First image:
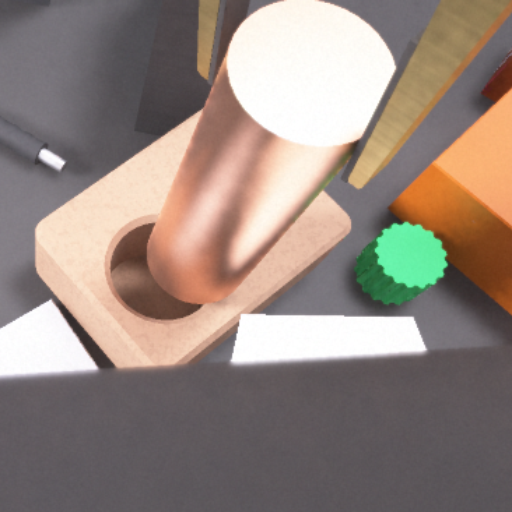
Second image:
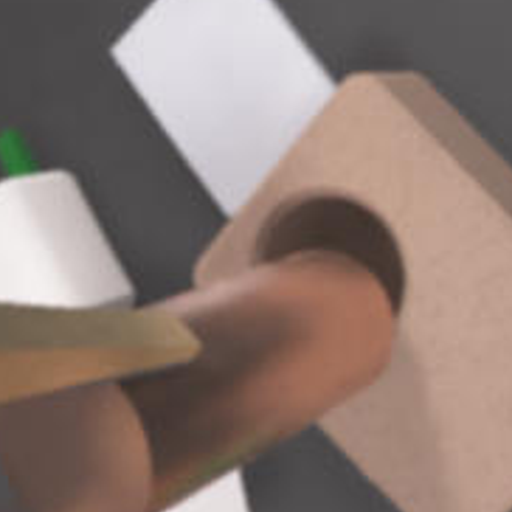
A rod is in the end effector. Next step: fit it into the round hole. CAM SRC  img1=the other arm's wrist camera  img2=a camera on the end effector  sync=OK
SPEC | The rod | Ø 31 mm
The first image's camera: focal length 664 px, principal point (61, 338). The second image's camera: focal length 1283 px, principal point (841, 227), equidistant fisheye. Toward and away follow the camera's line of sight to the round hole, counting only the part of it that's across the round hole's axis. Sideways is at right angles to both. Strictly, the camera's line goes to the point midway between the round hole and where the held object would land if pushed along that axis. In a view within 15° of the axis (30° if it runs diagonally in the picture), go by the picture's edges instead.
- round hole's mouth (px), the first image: (164, 267)
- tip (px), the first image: (197, 255)
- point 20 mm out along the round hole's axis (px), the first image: (177, 238)
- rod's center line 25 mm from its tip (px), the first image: (219, 219)
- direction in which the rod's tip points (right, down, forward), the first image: [-0.05, 0.27, 0.96]
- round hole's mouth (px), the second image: (328, 277)
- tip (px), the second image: (327, 324)
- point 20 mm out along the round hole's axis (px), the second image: (284, 293)
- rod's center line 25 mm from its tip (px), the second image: (266, 353)
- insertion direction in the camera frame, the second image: [0.05, -0.13, 0.99]
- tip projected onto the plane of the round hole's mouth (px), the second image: (339, 318)
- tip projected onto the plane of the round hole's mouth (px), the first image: (192, 264)

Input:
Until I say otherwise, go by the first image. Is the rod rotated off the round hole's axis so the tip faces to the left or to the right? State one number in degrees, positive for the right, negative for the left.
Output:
-1.8

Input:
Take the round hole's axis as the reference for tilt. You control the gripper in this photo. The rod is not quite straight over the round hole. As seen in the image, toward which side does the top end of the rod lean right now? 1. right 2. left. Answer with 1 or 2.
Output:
1

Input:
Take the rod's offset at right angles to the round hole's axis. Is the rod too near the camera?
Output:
No

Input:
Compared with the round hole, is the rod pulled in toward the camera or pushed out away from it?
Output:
Pushed out

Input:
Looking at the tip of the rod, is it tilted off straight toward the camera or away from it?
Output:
Away

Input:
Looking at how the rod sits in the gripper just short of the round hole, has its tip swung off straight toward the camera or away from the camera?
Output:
Its tip has swung 1.7° away from the camera.
